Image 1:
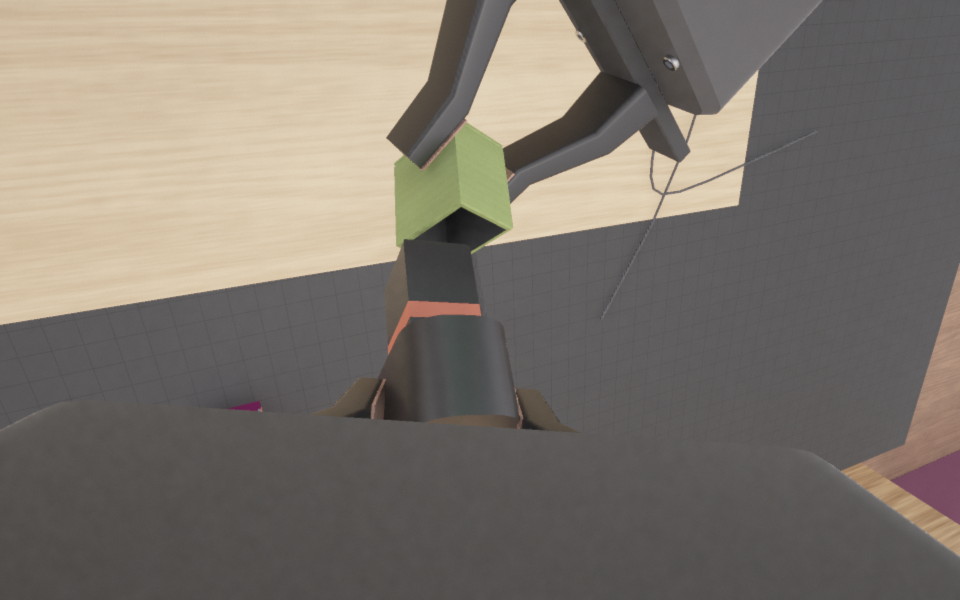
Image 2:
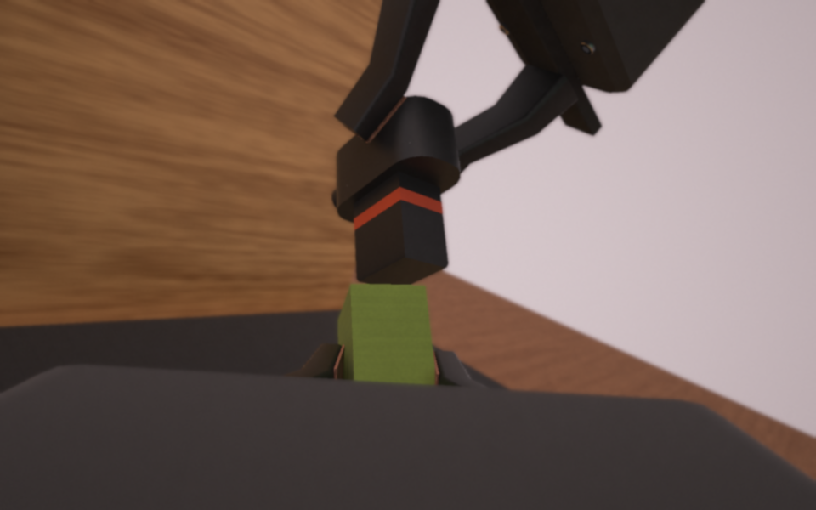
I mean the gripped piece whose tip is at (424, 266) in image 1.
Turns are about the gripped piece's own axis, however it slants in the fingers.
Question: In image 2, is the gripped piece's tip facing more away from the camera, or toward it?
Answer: toward
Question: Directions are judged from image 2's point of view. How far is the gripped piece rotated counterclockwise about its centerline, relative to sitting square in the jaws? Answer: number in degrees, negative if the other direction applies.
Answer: 14.8
